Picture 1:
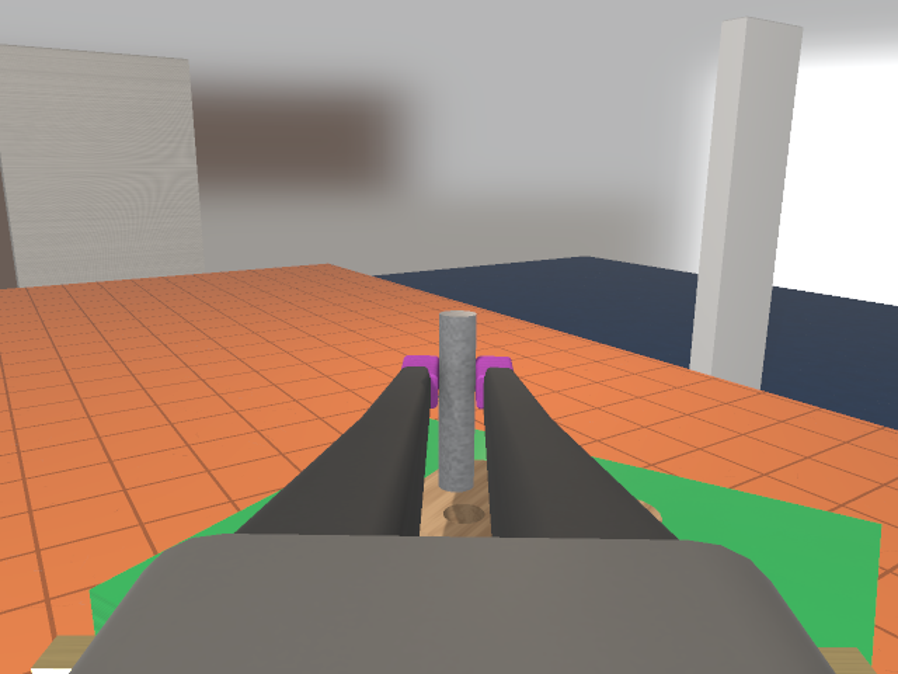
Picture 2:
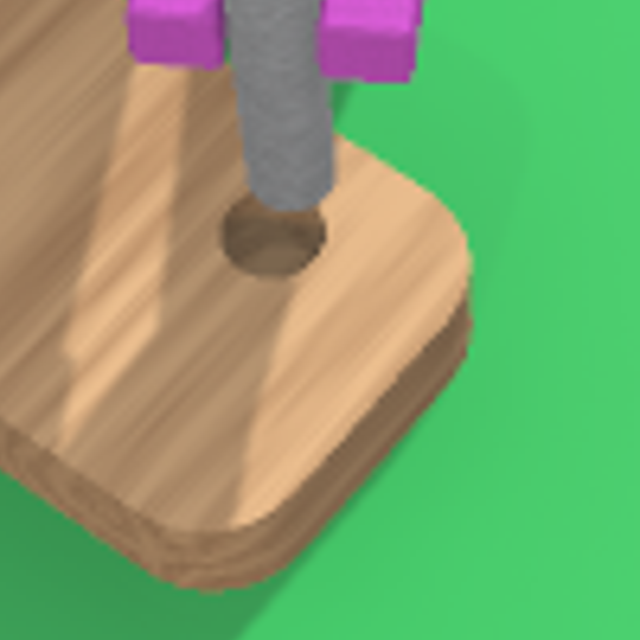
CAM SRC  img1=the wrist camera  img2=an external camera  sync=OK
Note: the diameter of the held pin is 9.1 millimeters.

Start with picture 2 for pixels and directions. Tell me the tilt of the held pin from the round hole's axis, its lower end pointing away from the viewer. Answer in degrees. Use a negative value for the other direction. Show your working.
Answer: Lower end at (291, 172)
30 mm back along its center line: (273, 12)
If it were straight, that would be at (275, 1)
The difference has a component of 10.8 px toward the viewer
At about 8.61 px/mm, that's 10.8 / 8.61 = 1.3 mm
Its back end leans asin(1.3 / 30) = 2° that way, so its lower end points away from the viewer
Answer: 2
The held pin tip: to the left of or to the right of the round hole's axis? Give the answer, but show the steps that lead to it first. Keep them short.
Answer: Lower end at (291, 172), round hole at (272, 233)
Gap along the axis ≈ 9.0 mm
Pushed straight in, it lands at (295, 220)
Its miss has a component of 24.1 px to the right
Scale that way ≈ 9.78 px/mm
Offset = 24.1 / 9.78 = 2.5 mm
Answer: Right
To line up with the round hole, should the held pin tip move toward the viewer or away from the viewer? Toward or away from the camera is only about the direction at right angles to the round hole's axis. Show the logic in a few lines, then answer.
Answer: Picture 2: lower end at (291, 172), round hole at (272, 233)
Picture 1: lower end at (456, 484), round hole at (463, 513)
Let g be the gap along the axis, d the offset away from picture 2's camera, and s the offset to the right in picture 2
s ≈ 2.5 mm
In picture 2 it looks 5.9 mm out along the axis: 0.53 g + 0.85 d = 5.9
In picture 1 it looks 7.1 mm out along the axis: 0.88 g - 0.46 d - 0.1 s = 7.1
Solving: g = 9.0 mm, d = 1.3 mm
Answer: Toward
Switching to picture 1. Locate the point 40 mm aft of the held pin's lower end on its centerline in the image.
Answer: (457, 332)
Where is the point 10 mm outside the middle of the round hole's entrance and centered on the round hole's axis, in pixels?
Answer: (464, 478)
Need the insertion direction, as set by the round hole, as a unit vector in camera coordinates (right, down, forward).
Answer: [-0.01, 0.97, 0.24]
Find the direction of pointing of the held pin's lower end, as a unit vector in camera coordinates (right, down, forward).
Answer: [-0.01, 0.98, 0.20]
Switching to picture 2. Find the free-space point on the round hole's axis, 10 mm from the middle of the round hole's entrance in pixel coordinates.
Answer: (267, 180)
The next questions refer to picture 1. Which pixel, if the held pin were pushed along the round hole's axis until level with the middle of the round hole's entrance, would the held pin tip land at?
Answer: (455, 516)
